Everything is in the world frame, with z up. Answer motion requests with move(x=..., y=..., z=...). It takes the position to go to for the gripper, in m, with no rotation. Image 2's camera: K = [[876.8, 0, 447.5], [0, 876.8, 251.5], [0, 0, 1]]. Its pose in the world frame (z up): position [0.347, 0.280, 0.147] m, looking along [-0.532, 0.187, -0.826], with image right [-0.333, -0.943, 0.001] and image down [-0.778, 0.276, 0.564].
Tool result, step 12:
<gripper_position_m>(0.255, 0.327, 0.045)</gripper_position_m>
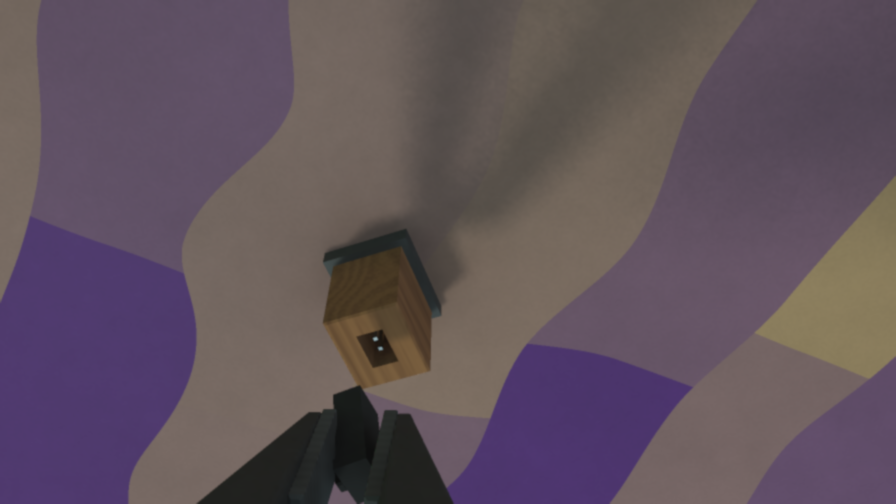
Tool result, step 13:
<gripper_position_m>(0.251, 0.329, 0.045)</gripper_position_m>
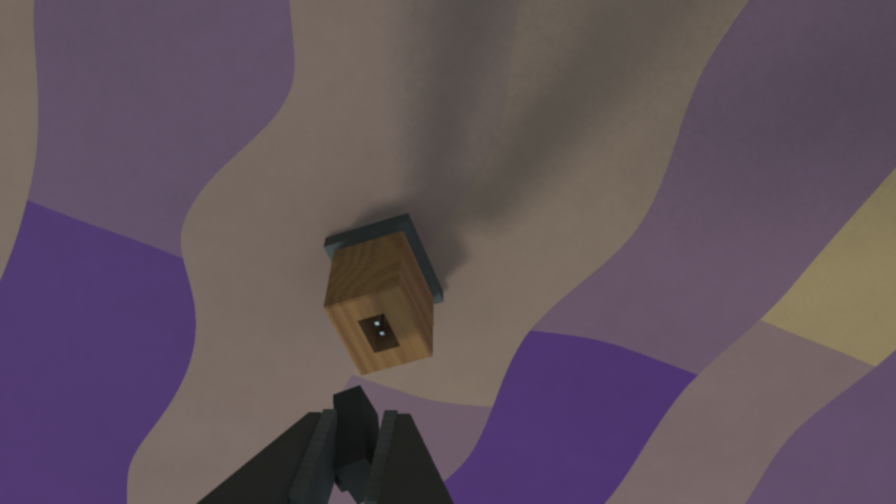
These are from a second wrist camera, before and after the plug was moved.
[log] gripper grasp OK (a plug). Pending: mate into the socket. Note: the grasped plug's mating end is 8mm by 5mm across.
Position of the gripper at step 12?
(0.255, 0.327, 0.045)
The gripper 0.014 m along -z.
move(x=0.251, y=0.329, z=0.031)
